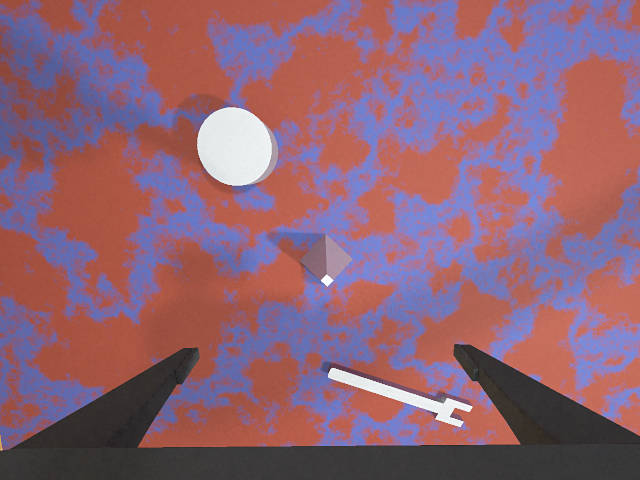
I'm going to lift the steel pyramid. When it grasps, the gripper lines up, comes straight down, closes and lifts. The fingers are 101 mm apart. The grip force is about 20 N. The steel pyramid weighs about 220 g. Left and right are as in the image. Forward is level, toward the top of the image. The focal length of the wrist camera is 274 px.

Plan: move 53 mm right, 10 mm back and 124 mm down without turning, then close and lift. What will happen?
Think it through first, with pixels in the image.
Open fingertips: (326, 271) and (446, 269)
Their height above the table: 31 mm
Way in: a finger hits the steel pyramid at (324, 283).
Answer: A finger hits the steel pyramid on the way in.

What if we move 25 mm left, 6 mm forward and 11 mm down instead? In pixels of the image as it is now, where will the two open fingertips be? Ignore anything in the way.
(151, 325) and (384, 322)

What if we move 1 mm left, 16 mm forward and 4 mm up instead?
(187, 320) and (458, 316)
